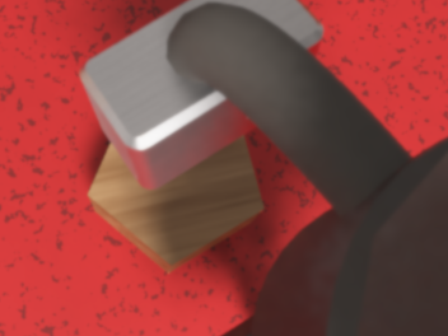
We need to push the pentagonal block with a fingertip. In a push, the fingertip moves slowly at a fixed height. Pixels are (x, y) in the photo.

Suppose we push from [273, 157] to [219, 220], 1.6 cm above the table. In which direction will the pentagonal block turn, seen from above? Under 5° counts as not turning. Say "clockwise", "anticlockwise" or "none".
clockwise
